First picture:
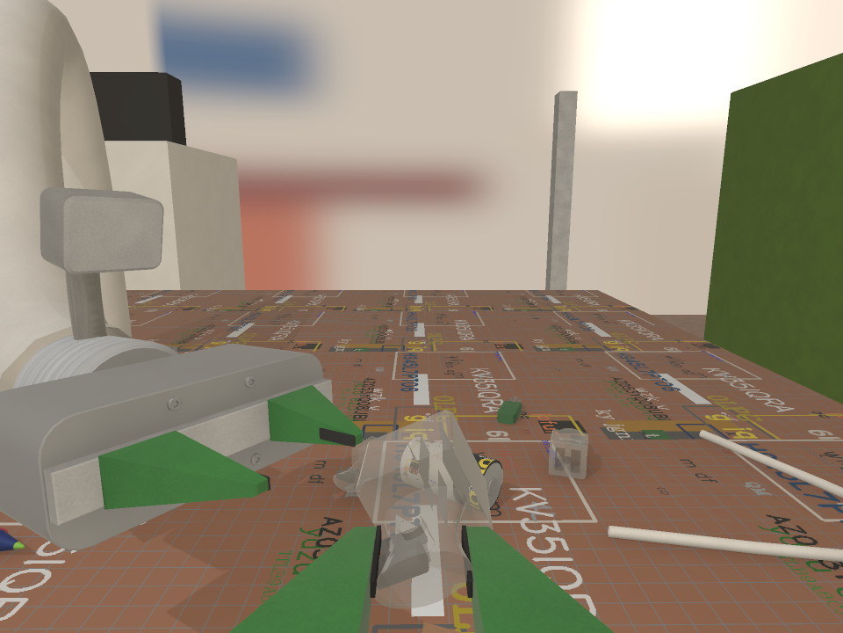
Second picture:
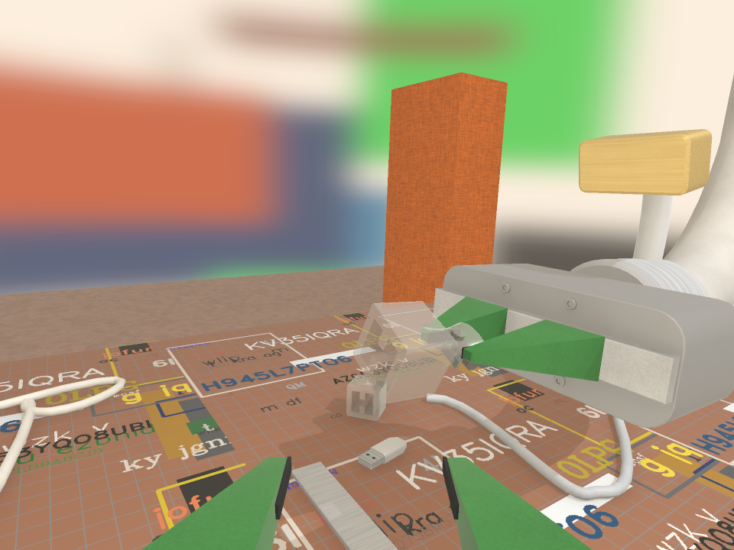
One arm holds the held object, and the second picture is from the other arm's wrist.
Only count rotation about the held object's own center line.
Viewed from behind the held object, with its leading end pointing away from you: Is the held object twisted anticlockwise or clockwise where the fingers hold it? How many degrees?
25° anticlockwise

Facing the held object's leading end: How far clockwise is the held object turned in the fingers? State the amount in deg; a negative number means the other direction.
25

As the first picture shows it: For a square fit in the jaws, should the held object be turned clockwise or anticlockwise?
clockwise

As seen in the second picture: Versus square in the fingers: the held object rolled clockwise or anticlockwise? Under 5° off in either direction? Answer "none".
clockwise
